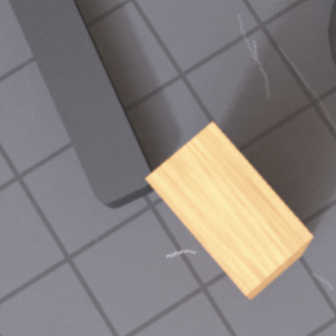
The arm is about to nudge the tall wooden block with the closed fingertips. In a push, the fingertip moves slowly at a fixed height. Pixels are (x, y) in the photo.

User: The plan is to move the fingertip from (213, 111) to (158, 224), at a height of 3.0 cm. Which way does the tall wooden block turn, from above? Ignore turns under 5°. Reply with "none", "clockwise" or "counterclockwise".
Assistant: counterclockwise
